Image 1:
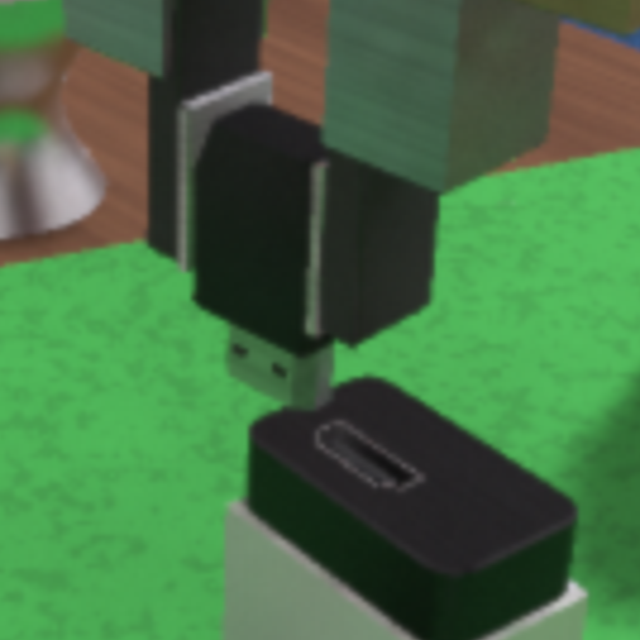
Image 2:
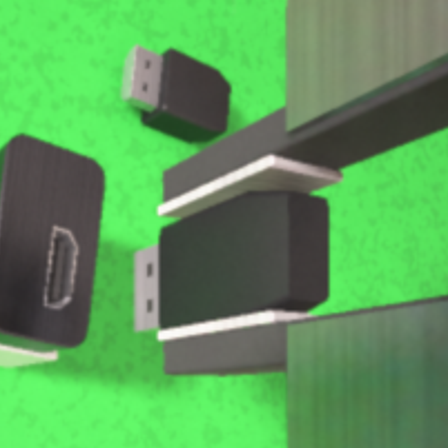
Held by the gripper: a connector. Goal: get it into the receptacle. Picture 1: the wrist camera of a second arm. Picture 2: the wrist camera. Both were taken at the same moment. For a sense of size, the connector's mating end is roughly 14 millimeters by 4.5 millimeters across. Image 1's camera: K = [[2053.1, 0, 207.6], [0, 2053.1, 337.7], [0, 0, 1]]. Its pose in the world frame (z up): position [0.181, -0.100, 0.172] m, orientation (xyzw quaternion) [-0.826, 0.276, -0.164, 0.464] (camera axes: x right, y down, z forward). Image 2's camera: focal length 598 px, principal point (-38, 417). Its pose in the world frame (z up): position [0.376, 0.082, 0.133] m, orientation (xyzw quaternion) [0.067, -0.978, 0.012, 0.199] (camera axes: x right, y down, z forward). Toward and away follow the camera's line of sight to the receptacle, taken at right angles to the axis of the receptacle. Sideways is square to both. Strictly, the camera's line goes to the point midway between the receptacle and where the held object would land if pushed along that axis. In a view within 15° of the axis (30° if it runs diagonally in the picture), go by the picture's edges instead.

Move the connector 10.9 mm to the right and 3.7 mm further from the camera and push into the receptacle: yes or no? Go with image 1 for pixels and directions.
No. Roll the connector 8 degrees clockwise, as seen from its back end. Then make that move, and guide it straight in.
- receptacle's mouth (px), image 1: (363, 456)
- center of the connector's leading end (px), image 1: (272, 385)
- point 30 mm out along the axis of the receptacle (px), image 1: (378, 231)
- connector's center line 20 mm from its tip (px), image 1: (278, 230)
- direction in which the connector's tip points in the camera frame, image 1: [-0.02, 0.86, 0.52]
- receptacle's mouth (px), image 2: (61, 269)
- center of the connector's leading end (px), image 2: (143, 293)
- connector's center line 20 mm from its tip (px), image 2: (234, 268)
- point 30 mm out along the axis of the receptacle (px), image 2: (174, 222)
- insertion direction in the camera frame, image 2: [-0.39, 0.00, 0.92]
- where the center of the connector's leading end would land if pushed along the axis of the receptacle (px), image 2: (104, 304)
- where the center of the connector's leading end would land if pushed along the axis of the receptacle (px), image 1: (269, 469)
